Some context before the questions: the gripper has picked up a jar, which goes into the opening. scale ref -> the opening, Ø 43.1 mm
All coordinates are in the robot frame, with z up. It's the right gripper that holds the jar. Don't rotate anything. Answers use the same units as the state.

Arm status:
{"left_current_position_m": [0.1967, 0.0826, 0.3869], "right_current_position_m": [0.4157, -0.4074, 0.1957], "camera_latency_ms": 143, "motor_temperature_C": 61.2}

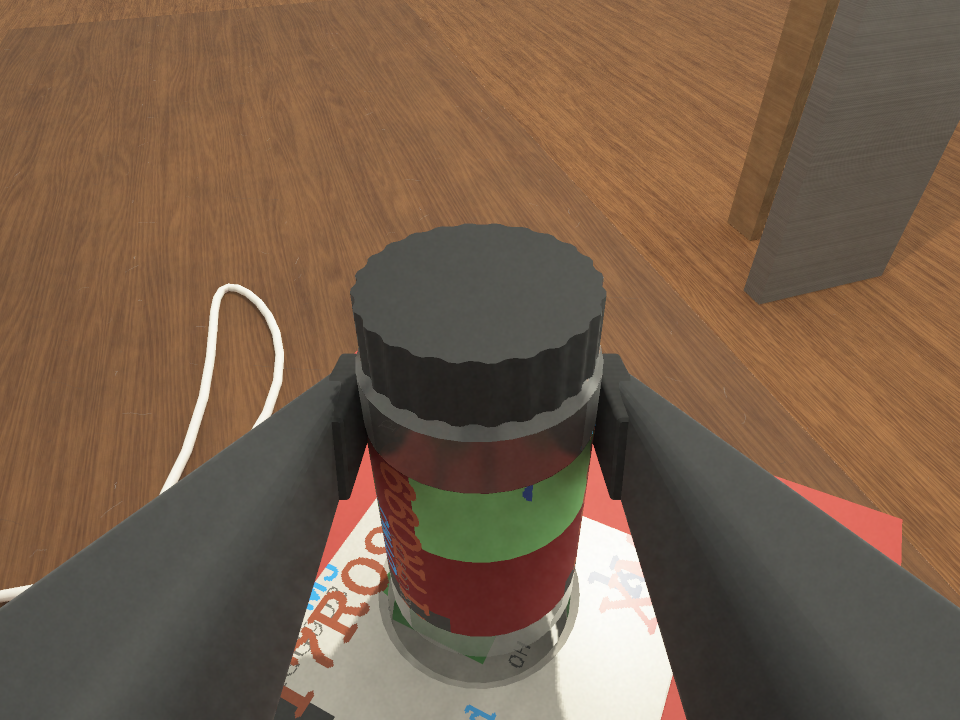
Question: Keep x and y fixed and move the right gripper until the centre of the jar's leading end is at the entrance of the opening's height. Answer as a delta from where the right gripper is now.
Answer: [0.0000, 0.0000, -0.0024]
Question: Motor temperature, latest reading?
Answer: 61.2 C
